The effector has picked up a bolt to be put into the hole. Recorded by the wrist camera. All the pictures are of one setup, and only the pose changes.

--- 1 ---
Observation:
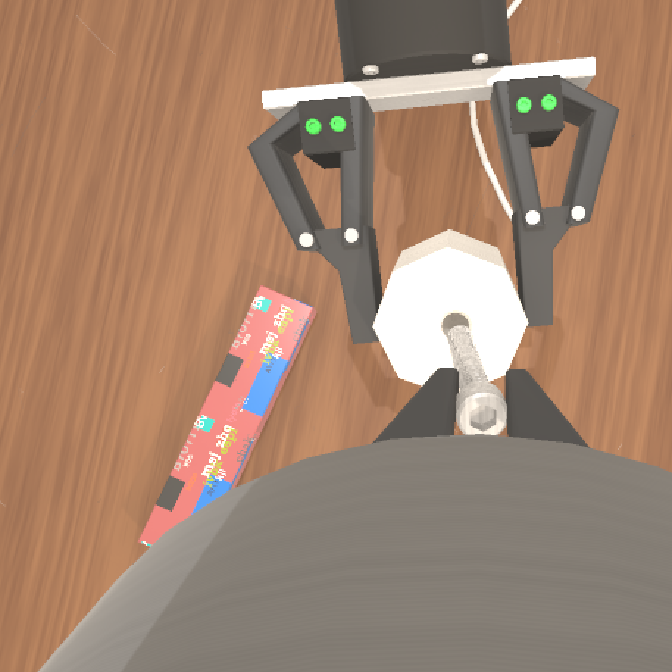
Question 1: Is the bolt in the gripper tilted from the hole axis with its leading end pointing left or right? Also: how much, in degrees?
5 degrees left
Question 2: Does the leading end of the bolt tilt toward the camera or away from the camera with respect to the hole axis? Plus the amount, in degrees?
3 degrees toward

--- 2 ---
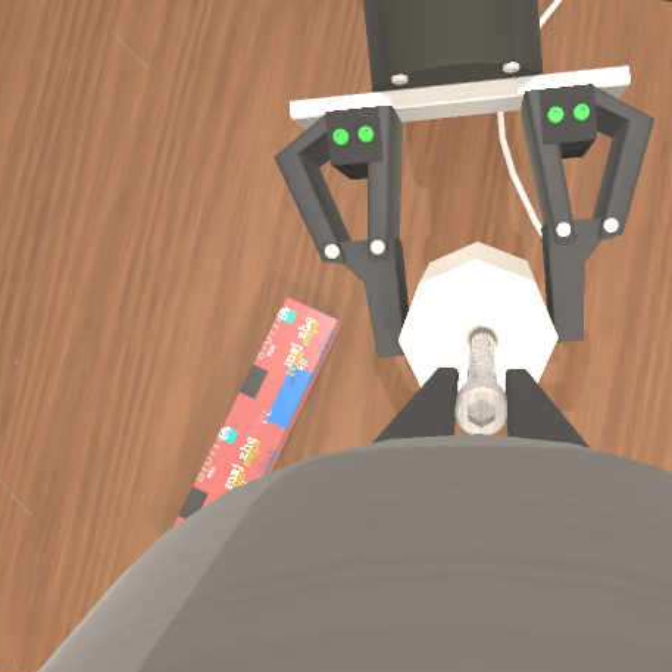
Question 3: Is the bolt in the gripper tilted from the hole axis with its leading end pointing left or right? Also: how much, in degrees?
0 degrees
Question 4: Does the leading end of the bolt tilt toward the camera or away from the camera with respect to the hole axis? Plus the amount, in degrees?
0 degrees

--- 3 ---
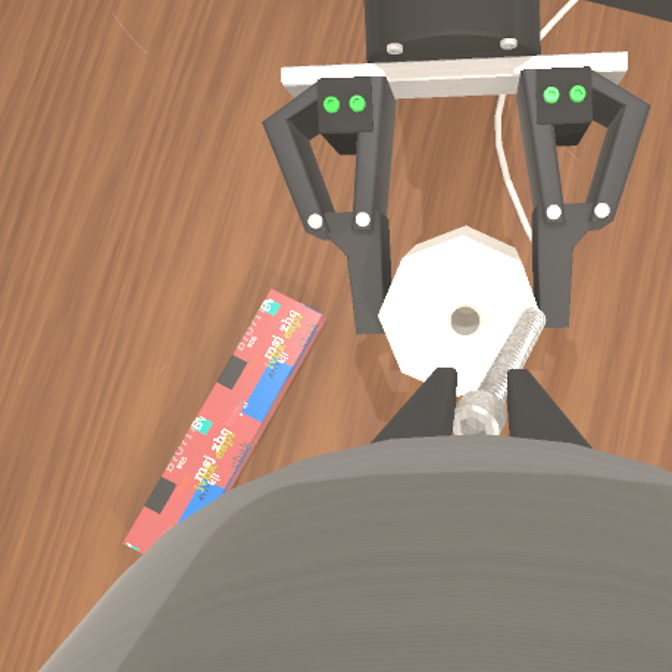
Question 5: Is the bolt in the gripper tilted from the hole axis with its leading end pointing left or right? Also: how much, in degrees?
18 degrees right
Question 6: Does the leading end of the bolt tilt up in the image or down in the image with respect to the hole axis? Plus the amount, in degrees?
16 degrees up
